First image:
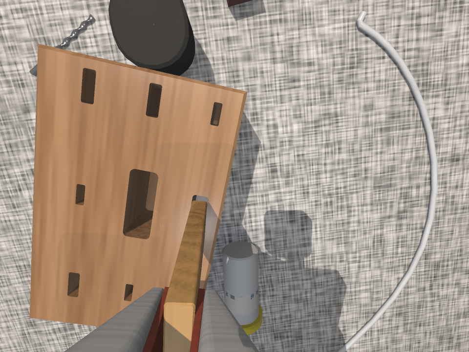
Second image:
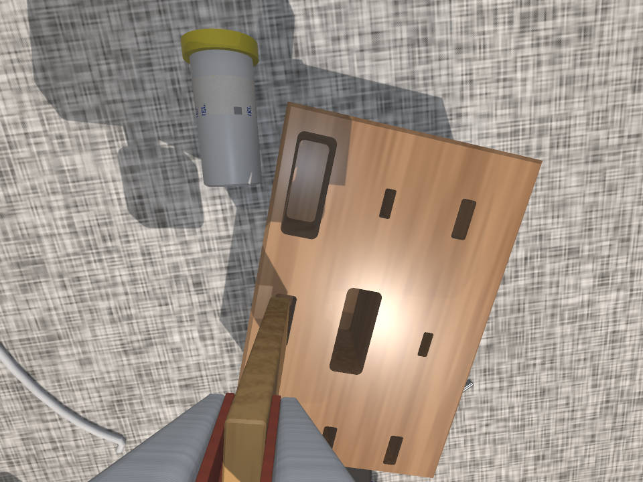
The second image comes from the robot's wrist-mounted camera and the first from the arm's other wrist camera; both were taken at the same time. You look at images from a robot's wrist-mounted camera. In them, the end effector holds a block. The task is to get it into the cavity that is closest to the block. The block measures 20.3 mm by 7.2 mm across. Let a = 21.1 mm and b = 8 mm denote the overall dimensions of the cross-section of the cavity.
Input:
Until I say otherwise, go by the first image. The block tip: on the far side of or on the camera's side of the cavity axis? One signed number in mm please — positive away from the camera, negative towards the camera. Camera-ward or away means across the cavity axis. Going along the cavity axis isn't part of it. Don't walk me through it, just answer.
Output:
0
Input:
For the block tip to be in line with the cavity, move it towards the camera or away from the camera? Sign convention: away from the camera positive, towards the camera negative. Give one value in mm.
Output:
0
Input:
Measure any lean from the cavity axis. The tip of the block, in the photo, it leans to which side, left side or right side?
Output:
left
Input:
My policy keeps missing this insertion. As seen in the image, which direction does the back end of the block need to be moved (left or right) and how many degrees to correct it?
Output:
Left, 2 degrees
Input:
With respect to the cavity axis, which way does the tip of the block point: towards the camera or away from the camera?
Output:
Towards
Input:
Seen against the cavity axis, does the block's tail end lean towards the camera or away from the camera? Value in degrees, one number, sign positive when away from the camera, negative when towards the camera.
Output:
3
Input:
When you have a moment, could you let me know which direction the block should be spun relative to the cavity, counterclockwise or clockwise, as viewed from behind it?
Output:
Clockwise
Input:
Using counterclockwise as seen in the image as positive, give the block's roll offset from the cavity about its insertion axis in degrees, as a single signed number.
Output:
7
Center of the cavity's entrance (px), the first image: (197, 215)
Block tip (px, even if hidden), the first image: (198, 219)
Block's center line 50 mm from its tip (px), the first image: (185, 296)
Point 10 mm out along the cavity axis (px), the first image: (195, 223)
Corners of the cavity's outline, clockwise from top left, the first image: (193, 194), (208, 197), (201, 235), (186, 232)
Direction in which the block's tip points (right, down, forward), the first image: [-0.07, -0.28, 0.96]
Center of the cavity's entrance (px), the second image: (281, 320)
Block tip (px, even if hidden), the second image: (278, 323)
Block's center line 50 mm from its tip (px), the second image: (255, 419)
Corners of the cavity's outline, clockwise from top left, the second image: (276, 292), (297, 296), (287, 346), (266, 343)
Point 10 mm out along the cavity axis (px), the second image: (279, 333)
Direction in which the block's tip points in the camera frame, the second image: [-0.03, -0.17, 0.99]
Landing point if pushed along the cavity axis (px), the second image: (278, 318)
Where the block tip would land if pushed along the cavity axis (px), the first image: (199, 216)
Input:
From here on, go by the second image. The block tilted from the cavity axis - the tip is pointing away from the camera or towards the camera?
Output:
Away
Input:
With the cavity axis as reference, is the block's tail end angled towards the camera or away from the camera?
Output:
Towards
